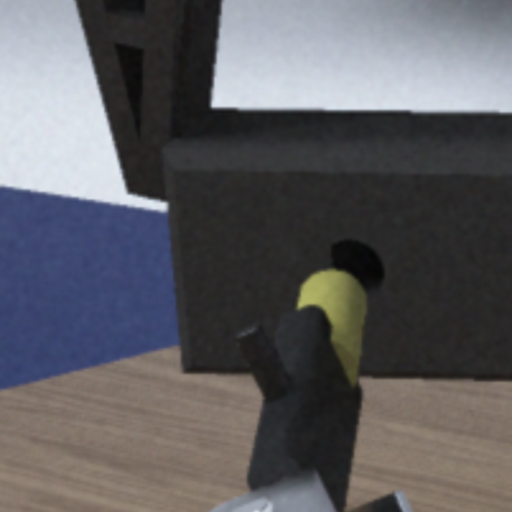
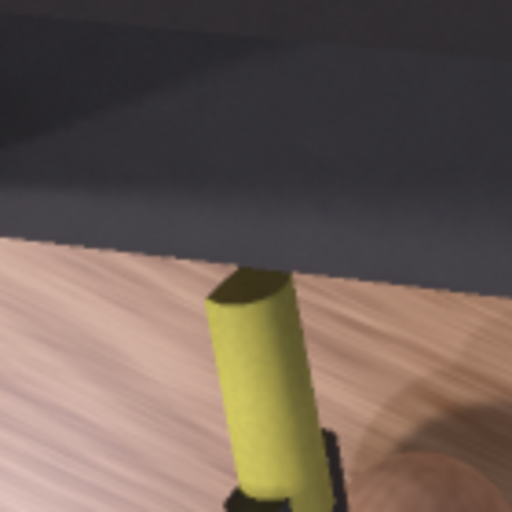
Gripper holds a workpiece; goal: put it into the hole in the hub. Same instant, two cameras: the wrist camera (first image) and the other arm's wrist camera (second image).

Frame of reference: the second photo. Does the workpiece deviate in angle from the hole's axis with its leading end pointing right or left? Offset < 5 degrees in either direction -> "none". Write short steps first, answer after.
Leading end at (246, 281)
10 mm back along its center line: (270, 409)
If it were straight, that would be at (245, 405)
The difference has a component of 24.6 px right
At about 13.6 px/mm, that's 24.6 / 13.6 = 1.8 mm
Its rear end leans asin(1.8 / 10) = 10° that way, so its leading end points left
Answer: left
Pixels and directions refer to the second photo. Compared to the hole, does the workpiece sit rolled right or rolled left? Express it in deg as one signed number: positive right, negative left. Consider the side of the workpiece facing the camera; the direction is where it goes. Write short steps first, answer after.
Across its leading end, its midline runs from (216, 277) to (276, 286)
Matched to the hole, that would run from (211, 283) to (281, 279)
So it's rolled about 21° left
Answer: -21
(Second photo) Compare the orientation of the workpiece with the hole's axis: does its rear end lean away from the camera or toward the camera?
toward
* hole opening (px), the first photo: (351, 271)
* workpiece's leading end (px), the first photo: (332, 301)
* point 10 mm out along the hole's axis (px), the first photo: (326, 309)
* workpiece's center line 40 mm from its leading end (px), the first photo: (297, 491)
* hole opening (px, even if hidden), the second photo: (247, 180)
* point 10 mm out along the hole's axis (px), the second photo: (246, 307)
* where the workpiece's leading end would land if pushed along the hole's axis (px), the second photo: (247, 180)
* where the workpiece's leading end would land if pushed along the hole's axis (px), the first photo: (351, 271)
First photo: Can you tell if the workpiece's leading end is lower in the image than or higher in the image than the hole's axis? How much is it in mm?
0.0 mm
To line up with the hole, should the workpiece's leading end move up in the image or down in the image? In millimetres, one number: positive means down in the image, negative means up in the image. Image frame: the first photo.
0.0
